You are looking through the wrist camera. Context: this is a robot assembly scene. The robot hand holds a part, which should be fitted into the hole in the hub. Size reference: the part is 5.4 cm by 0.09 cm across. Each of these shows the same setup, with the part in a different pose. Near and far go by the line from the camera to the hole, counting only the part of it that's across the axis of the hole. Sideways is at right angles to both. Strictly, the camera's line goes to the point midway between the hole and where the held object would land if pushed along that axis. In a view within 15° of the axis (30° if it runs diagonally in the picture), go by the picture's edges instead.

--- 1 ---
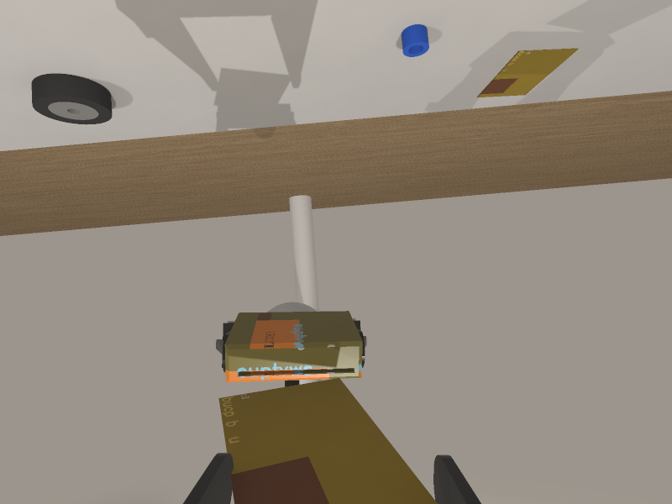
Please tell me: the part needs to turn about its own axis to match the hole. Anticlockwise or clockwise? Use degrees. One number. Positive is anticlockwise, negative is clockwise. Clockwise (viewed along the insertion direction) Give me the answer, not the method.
-0.4
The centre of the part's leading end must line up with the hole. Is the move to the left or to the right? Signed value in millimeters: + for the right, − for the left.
6.7
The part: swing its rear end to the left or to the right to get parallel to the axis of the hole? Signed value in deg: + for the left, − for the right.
14.4
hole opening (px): [297, 372]
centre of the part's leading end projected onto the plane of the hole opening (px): [282, 375]
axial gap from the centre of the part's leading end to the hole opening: 11.9 mm

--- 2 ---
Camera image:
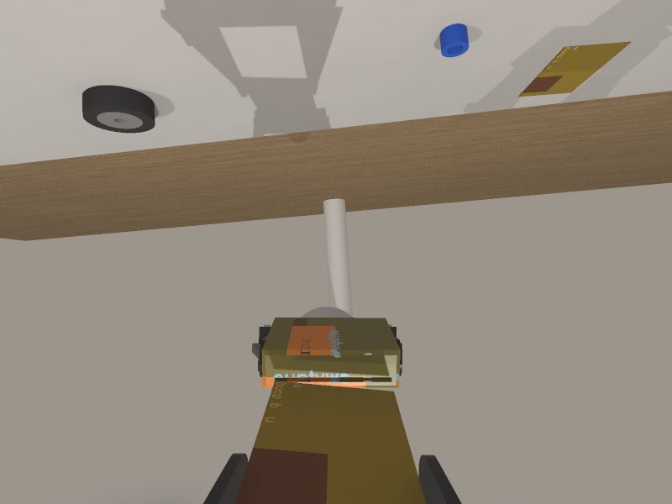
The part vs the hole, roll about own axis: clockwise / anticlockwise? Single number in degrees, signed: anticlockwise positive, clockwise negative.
-4.8
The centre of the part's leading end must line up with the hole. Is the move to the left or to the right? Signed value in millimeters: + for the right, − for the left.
-0.3
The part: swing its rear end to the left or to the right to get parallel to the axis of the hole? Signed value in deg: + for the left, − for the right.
-1.4
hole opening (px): [333, 379]
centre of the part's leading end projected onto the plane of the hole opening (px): [334, 380]
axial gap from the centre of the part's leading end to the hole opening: 6.4 mm

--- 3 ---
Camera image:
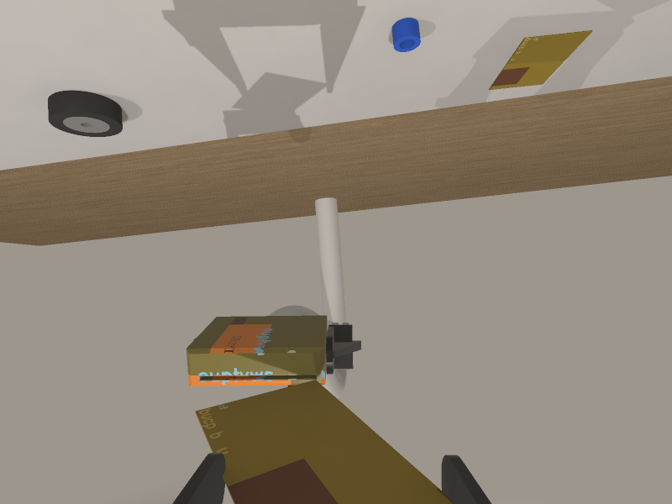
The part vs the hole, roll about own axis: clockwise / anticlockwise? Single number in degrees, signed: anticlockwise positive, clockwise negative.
-1.3
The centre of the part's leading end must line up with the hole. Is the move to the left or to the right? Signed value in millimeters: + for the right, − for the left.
-3.7
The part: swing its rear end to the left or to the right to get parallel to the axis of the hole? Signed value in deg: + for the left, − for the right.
28.2
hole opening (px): [258, 377]
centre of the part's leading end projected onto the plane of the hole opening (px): [265, 379]
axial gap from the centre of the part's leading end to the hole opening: 14.2 mm

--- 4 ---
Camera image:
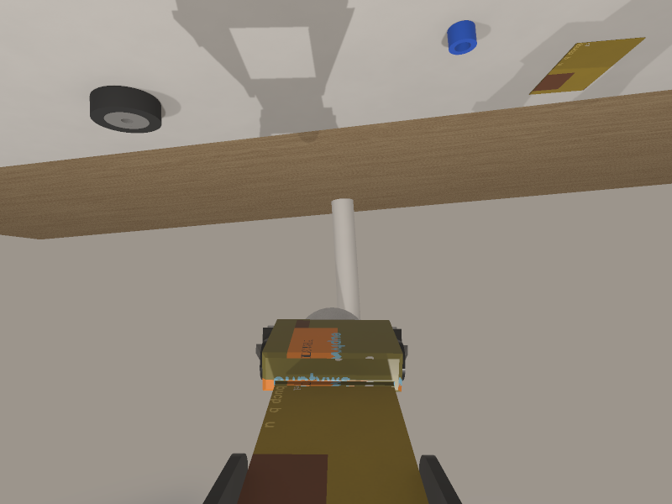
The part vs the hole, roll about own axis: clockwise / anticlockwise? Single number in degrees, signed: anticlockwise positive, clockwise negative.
0.0
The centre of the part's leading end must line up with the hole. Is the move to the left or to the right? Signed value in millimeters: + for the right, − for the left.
0.0
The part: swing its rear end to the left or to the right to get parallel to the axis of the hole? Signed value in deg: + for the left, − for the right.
0.0
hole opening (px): [334, 383]
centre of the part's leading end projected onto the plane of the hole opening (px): [334, 383]
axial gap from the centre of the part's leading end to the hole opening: 3.1 mm
